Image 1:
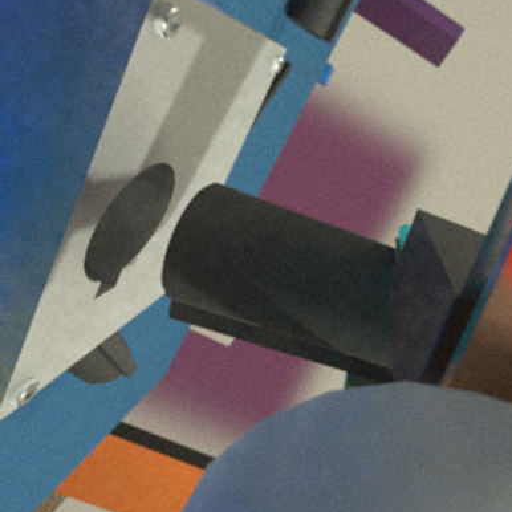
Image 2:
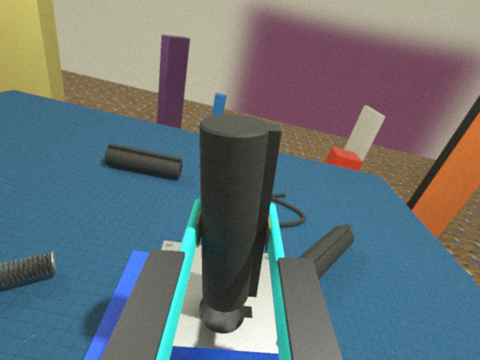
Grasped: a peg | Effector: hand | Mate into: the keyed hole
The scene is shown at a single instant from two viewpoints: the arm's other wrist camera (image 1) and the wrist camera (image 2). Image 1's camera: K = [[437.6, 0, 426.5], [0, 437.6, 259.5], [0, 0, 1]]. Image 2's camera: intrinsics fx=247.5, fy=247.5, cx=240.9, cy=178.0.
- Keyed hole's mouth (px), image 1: [134, 222]
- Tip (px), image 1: [192, 239]
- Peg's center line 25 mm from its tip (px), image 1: [286, 271]
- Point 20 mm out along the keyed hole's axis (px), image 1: [213, 260]
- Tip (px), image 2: [225, 291]
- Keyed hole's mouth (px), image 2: [222, 309]
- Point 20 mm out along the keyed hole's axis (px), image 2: [227, 291]
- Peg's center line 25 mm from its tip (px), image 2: [227, 266]
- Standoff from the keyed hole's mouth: 11.9 mm
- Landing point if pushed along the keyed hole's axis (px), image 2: [222, 301]
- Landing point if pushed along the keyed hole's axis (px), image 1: [147, 216]
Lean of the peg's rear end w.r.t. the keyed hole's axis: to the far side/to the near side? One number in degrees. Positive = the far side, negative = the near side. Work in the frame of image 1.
-3
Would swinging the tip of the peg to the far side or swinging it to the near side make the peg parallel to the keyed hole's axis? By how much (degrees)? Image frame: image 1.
3° to the near side
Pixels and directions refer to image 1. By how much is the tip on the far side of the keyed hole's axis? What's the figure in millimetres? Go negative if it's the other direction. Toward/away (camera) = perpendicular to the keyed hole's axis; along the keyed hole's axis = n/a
+5.2
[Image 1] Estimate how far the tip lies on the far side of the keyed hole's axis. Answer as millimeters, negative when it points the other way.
+5.2
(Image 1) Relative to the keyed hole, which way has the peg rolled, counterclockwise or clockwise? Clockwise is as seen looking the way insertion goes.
Clockwise
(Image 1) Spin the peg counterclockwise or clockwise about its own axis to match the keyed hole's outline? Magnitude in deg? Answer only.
3° counterclockwise
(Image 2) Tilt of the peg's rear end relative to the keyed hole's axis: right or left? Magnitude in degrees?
8° left
